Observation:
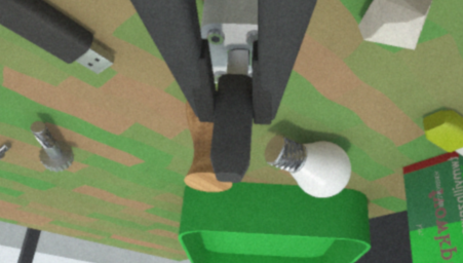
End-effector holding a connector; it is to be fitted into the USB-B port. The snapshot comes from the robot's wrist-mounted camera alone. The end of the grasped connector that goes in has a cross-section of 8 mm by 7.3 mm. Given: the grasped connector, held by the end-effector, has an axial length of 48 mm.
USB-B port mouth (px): (239, 57)
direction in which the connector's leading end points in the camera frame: [0.05, -0.91, 0.40]
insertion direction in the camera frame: [0.05, -0.91, 0.41]
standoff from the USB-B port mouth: 2.1 mm
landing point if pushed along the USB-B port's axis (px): (239, 52)
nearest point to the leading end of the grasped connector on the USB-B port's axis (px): (239, 61)
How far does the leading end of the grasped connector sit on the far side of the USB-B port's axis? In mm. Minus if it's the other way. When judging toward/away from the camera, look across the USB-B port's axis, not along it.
-2.5
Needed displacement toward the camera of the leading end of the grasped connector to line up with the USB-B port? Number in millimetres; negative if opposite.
-2.5
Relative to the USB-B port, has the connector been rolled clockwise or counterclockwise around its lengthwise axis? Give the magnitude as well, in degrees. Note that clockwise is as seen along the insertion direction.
0 degrees
